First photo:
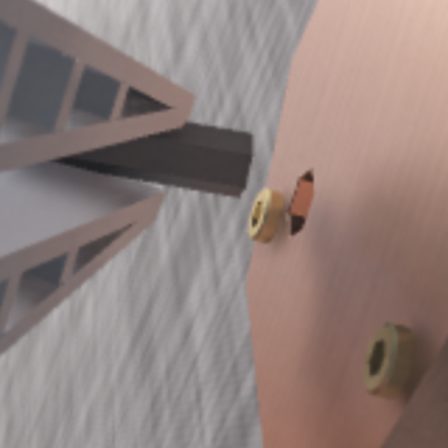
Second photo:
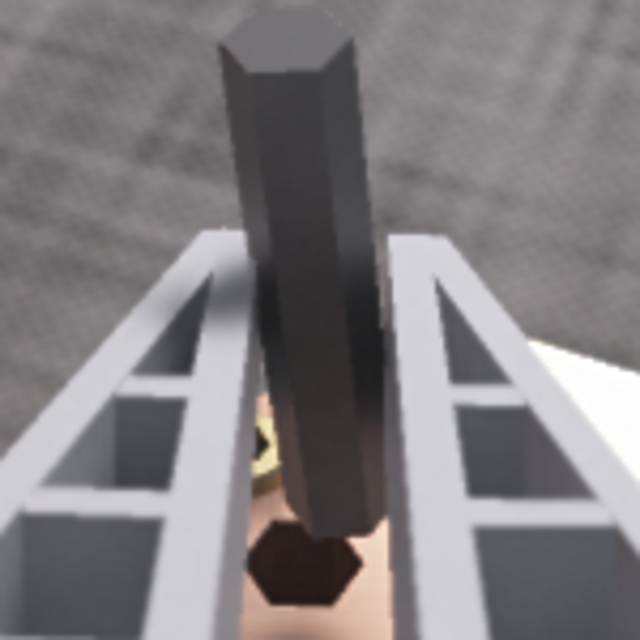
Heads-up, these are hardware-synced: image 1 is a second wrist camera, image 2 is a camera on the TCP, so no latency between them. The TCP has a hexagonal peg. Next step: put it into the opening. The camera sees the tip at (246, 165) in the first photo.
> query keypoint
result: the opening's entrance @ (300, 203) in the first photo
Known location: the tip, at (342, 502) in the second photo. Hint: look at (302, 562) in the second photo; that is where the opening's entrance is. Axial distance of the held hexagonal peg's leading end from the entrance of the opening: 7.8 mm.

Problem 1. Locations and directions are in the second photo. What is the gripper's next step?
Swing the hexagonal peg's back end 6° right and 6° toward the camera, pivoting on its tip. Shift the hexagonal peg 3 mm left and 1 mm away from the camera. Then push it straight in.

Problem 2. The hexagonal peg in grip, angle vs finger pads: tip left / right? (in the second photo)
Right

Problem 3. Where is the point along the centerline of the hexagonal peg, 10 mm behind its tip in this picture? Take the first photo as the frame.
(161, 150)

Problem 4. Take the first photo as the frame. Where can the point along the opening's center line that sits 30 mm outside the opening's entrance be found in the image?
(54, 136)

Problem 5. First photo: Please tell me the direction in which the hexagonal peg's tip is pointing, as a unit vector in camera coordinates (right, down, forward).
[0.98, 0.18, 0.04]

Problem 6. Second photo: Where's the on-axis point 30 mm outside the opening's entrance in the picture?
(306, 265)

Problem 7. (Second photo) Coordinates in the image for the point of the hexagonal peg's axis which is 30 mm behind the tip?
(298, 146)

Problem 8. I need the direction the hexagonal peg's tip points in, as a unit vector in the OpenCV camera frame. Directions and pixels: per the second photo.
[0.03, 0.82, 0.57]

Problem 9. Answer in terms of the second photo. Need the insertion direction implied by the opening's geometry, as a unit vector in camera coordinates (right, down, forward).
[-0.08, 0.76, 0.65]

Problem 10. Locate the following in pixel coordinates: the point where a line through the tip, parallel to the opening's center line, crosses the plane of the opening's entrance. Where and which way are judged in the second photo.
(340, 570)

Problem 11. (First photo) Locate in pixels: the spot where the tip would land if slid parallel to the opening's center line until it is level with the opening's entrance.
(308, 183)

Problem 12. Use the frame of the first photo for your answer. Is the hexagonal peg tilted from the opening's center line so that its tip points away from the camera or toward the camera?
Toward
